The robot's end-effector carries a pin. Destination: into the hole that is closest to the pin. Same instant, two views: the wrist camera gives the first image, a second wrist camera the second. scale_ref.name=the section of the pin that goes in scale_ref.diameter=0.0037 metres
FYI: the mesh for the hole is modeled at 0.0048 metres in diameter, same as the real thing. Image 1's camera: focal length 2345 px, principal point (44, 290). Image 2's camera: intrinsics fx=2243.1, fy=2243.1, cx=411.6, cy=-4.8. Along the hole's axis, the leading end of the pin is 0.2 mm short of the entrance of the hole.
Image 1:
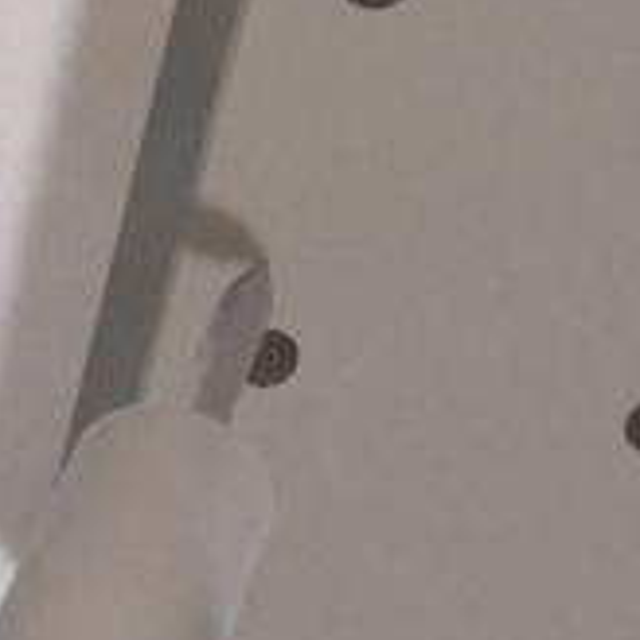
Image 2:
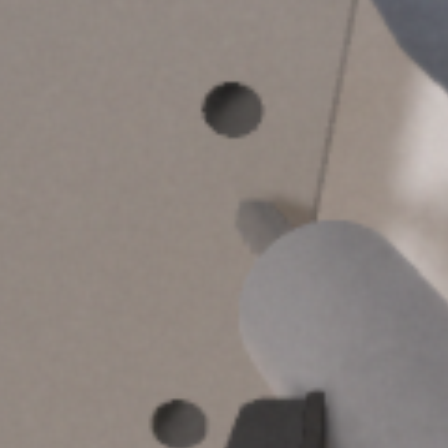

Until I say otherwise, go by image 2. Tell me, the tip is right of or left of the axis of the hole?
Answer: Right
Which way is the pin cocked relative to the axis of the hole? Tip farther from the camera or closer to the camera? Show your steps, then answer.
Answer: Tip at (242, 202)
30 mm back along its center line: (345, 330)
If it were straight, that would be at (204, 400)
The difference has a component of 80.8 px closer to the camera
At about 12.92 px/mm, that's 80.8 / 12.92 = 6.3 mm
Its back end leans asin(6.3 / 30) = 12° that way, so its tip points farther from the camera
Answer: Farther
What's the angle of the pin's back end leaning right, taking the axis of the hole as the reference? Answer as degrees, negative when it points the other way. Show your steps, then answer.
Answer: Tip at (242, 202)
30 mm back along its center line: (345, 330)
If it were straight, that would be at (204, 400)
The difference has a component of 124.4 px right
At about 14.79 px/mm, that's 124.4 / 14.79 = 8.4 mm
Its back end leans asin(8.4 / 30) = 16° that way, so its tip points left
Answer: 16
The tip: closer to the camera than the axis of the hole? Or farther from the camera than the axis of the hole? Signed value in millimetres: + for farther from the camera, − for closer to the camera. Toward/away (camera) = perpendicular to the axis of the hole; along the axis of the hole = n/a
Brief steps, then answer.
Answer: Image 2: tip at (242, 202), hole at (232, 110)
Image 1: tip at (265, 259), hole at (265, 358)
Let g be the gap along the axis, d the offset away from image 2's camera, and s the offset to the right in image 2
s ≈ 2.2 mm
In image 2 it looks 7.0 mm out along the axis: 0.42 g + 0.91 d - 0.01 s = 7.0
In image 1 it looks -6.7 mm out along the axis: 0.5 g - 0.77 d - 0.39 s = -6.7
Solving: g = 0.1 mm, d = 7.7 mm
Answer: 7.7
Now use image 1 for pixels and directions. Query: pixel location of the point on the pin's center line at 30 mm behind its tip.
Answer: (150, 536)
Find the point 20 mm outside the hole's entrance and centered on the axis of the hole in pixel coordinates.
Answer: (299, 512)
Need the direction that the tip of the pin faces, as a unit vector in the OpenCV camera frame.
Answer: [0.30, -0.56, 0.77]
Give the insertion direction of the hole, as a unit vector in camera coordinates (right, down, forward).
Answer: [-0.02, -0.46, 0.89]
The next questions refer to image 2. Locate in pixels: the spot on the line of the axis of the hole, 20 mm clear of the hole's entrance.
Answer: (207, 225)
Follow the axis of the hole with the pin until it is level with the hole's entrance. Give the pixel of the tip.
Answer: (242, 200)
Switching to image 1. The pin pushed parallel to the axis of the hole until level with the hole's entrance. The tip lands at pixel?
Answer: (264, 258)
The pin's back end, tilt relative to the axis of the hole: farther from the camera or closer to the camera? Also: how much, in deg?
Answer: Farther, 3 degrees
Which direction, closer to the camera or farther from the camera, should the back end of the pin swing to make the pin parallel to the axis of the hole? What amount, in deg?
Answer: Closer, 3 degrees
